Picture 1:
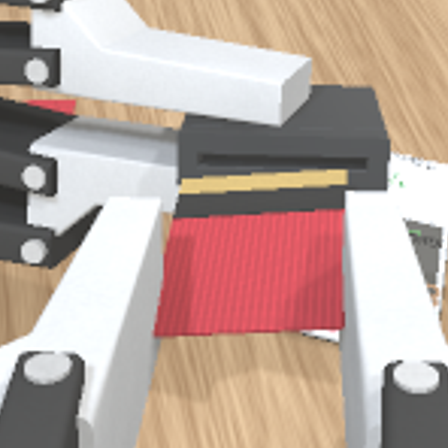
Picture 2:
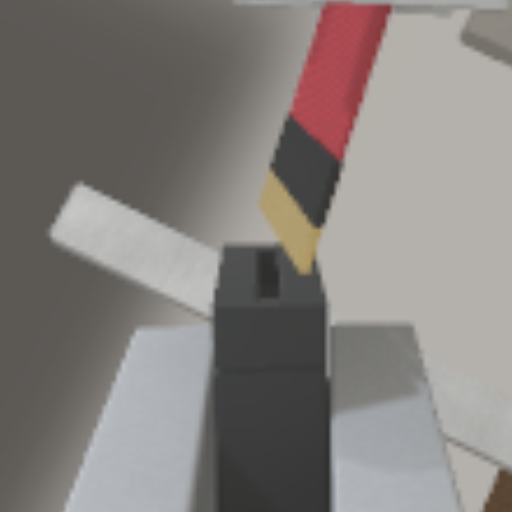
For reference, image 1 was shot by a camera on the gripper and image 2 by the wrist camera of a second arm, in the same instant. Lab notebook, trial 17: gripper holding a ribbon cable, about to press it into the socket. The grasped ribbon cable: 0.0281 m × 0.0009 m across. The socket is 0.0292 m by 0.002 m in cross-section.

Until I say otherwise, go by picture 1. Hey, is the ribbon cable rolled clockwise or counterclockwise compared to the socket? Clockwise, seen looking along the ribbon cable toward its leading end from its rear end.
Counterclockwise
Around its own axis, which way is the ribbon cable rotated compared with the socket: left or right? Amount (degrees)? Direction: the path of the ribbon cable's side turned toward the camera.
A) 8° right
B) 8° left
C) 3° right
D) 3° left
B
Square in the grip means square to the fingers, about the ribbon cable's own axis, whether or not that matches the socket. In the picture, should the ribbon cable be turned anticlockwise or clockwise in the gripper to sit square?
clockwise
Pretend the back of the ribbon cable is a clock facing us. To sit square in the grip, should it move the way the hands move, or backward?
It should move the way the hands move, 8°.
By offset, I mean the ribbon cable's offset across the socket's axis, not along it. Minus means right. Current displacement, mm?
3.1 mm
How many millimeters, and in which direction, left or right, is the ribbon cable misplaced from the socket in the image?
3.1 mm, left
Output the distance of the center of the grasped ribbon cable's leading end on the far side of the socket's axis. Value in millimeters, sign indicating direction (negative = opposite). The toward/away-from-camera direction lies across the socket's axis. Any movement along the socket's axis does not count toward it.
1.3
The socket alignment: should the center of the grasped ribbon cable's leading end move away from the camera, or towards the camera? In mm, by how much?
Towards, 1.3 mm
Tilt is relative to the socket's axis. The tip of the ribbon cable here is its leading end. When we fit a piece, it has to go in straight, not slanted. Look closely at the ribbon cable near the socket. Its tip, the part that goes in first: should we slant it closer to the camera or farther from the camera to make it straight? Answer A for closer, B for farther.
B
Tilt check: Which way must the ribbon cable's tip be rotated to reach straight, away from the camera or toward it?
The tip must be rotated 19° away from the camera.
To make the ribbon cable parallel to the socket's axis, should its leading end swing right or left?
Left
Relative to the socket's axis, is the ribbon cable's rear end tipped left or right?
Left
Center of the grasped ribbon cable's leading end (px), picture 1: [264, 176]
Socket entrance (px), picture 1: [283, 162]
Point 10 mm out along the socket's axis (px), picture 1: [282, 182]
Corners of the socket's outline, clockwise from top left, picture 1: [198, 154], [367, 159], [367, 170], [198, 166]
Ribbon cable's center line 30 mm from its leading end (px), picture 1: [246, 309]
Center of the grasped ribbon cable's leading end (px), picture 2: [280, 236]
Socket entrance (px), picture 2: [268, 270]
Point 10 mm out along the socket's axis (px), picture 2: [266, 166]
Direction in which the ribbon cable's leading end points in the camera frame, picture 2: [-0.31, 0.95, 0.03]
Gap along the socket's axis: 3.7 mm
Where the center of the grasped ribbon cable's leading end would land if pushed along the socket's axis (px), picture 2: [281, 275]
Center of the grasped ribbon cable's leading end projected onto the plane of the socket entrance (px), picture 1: [264, 168]
